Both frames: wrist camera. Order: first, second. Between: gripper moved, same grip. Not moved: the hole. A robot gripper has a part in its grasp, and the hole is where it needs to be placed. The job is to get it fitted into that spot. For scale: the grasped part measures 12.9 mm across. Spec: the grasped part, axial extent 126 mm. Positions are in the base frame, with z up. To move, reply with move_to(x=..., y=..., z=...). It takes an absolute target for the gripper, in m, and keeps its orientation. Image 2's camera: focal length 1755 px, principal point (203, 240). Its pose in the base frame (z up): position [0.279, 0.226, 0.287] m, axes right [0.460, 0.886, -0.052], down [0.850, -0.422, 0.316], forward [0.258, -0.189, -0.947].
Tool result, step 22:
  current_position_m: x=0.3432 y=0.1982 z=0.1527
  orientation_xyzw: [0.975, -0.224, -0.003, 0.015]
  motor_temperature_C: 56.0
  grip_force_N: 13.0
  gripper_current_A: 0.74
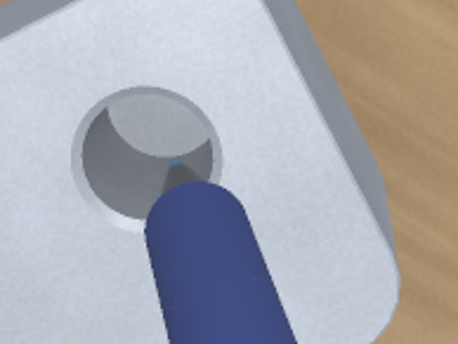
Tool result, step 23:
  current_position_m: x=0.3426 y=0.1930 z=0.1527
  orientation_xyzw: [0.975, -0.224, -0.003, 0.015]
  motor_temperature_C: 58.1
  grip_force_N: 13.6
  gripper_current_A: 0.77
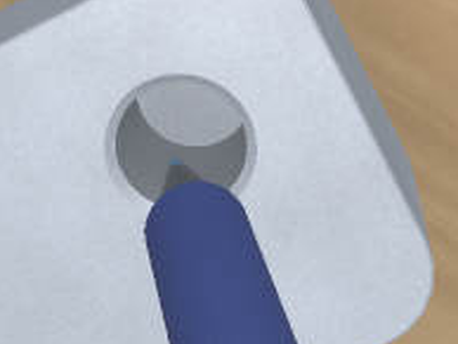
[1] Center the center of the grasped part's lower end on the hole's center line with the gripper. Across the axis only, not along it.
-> move_to(x=0.3437, y=0.1924, z=0.1527)

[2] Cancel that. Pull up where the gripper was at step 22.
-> x=0.3432 y=0.1982 z=0.1527

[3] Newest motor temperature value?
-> 58.1 C
